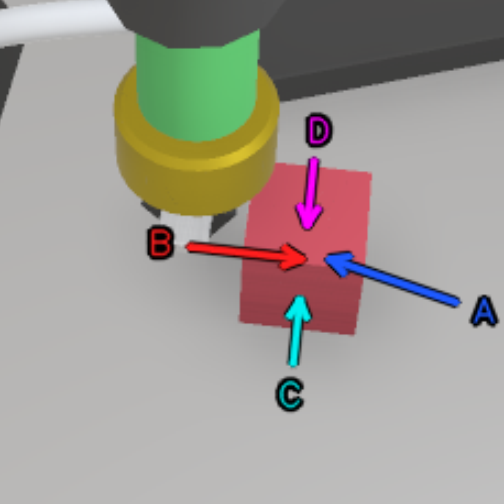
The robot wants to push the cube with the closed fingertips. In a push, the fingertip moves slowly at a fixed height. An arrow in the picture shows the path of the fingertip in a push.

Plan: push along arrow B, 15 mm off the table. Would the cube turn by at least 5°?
No
